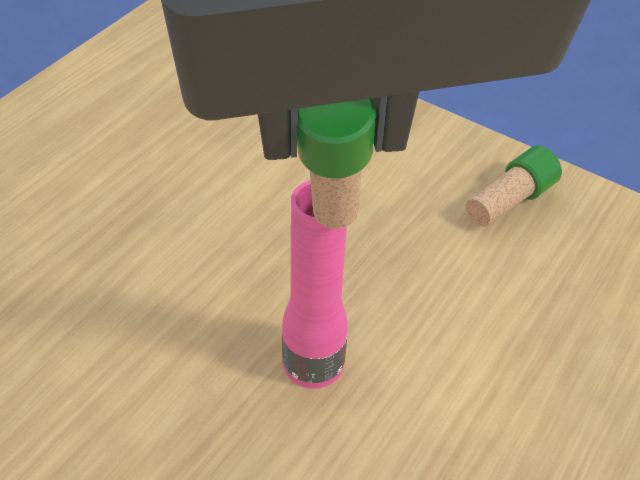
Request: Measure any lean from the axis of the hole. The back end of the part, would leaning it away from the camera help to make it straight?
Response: Yes
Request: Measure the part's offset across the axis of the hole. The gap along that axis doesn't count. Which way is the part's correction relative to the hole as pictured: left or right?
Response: Left
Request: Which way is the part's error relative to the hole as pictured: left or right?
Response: Right
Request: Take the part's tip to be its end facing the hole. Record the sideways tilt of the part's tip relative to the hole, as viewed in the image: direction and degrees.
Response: Right, 2°
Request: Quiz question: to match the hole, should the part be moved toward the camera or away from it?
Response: Away from it
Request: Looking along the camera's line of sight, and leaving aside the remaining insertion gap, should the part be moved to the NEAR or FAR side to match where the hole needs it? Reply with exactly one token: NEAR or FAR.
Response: FAR
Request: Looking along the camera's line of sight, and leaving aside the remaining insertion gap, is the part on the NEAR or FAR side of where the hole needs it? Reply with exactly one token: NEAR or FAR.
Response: NEAR
